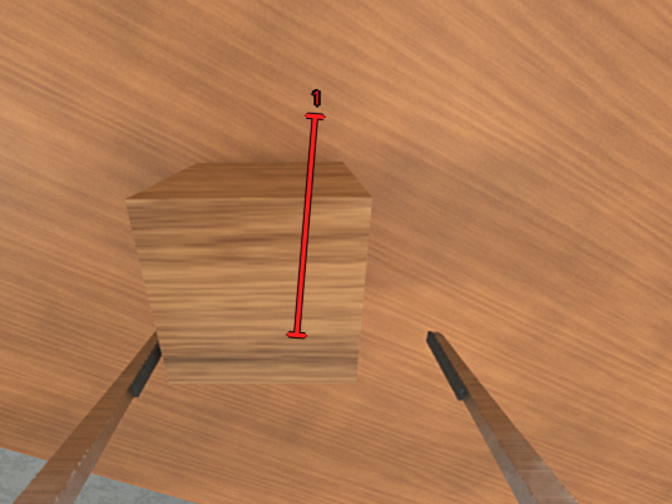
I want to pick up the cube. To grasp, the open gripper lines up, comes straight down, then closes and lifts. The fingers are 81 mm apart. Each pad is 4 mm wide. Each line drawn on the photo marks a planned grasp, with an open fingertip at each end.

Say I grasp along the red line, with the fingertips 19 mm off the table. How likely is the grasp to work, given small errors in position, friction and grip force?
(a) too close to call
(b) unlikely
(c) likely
c
